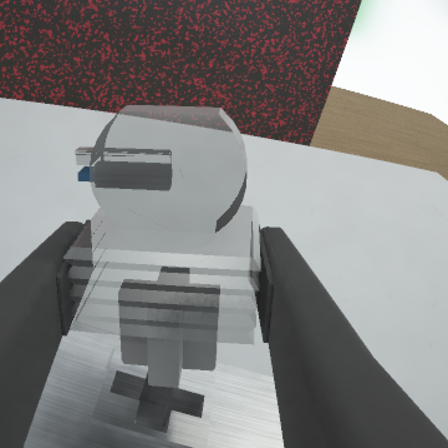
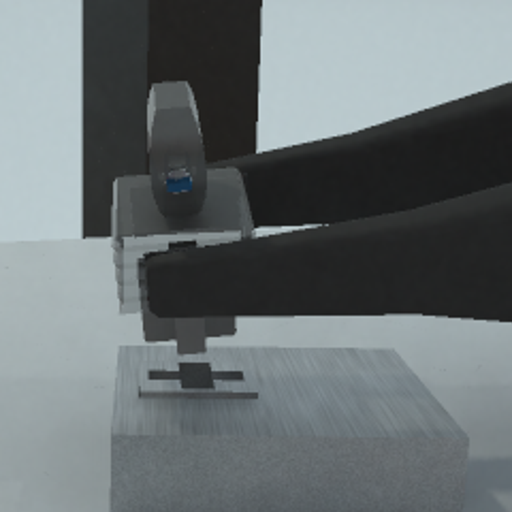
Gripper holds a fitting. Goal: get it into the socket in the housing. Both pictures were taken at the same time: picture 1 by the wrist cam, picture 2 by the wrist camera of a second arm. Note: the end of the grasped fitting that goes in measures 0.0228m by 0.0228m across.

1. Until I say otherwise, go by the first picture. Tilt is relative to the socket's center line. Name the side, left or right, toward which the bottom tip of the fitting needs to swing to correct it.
left
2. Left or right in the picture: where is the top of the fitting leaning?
Left
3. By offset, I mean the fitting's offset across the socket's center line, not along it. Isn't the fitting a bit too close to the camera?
No
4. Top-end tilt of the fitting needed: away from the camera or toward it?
The top end needs tilting 5° toward the camera.
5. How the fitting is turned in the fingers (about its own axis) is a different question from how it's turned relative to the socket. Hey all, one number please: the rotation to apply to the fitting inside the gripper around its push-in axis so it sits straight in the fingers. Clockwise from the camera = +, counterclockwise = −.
-4°
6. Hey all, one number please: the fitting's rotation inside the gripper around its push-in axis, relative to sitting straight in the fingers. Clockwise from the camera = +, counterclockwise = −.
4°
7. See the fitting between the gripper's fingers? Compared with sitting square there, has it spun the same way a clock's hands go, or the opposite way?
It has spun the same way as a clock's hands, by 4°.
